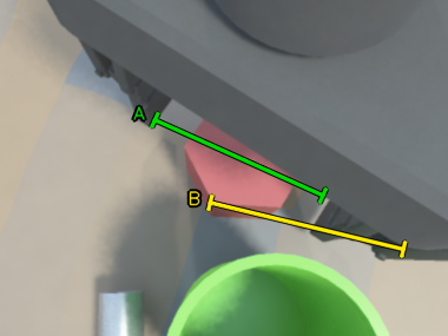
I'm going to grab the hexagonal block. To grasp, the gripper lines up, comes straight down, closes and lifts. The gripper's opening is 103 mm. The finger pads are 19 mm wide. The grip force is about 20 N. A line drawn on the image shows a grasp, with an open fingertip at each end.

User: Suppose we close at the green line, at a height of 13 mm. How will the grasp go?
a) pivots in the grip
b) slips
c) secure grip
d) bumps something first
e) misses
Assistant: c
